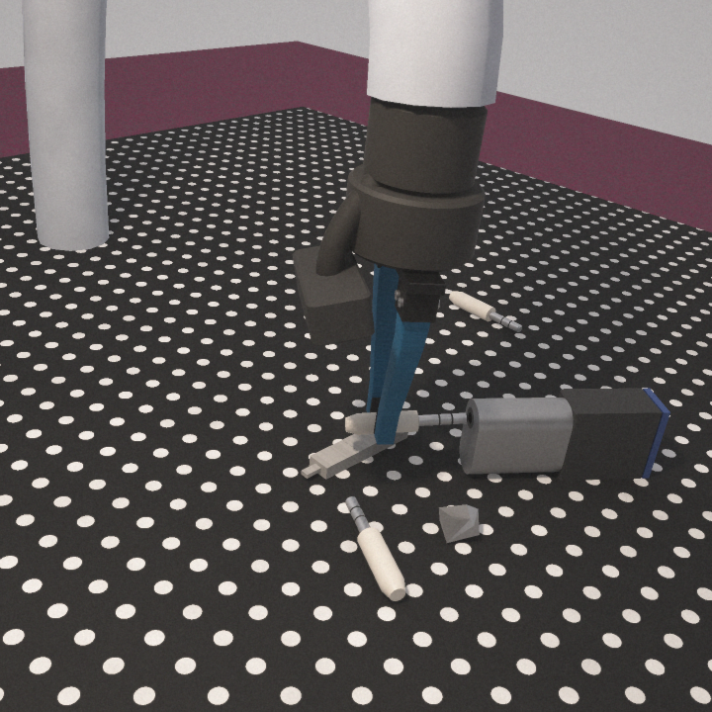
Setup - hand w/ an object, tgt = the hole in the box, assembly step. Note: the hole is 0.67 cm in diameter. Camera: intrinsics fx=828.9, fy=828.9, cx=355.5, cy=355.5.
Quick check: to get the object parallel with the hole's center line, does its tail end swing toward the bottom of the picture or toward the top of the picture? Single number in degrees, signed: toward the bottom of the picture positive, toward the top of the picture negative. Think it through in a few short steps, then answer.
Leading end at (467, 418)
50 mm back along its center line: (382, 422)
If it were straight, that would be at (383, 419)
The difference has a component of 3.4 px toward the bottom of the picture
At about 1.74 px/mm, that's 3.4 / 1.74 = 2.0 mm
Its tail end leans asin(2.0 / 50) = 2° that way, so its leading end points toward the top of the picture
=> -2
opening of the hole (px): (470, 417)
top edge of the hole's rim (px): (470, 412)
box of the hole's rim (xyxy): [468, 412, 472, 423]
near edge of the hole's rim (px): (472, 417)
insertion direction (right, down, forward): [0.98, 0.00, 0.18]
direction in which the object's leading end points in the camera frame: [0.99, -0.05, 0.12]
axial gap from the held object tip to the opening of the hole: 1.0 mm
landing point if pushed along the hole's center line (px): (468, 418)
